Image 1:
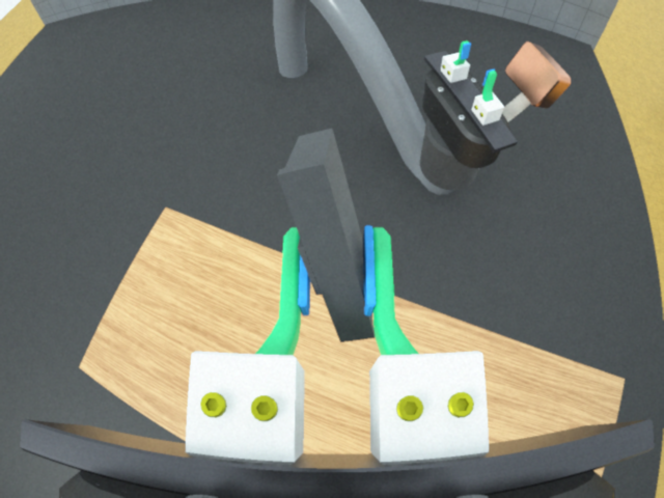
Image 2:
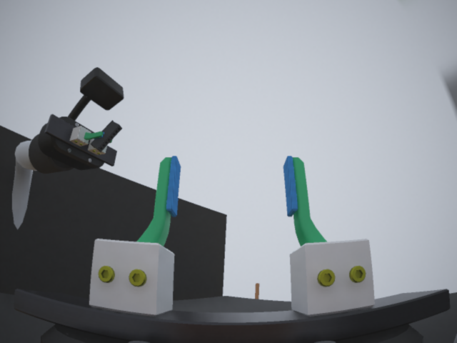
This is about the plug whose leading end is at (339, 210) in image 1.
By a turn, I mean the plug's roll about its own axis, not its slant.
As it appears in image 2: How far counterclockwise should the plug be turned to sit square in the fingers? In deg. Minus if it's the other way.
15
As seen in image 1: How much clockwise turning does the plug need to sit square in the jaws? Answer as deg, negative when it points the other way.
15
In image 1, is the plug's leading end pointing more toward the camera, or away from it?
away
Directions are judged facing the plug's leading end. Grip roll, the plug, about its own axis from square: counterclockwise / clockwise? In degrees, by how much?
clockwise, 15°
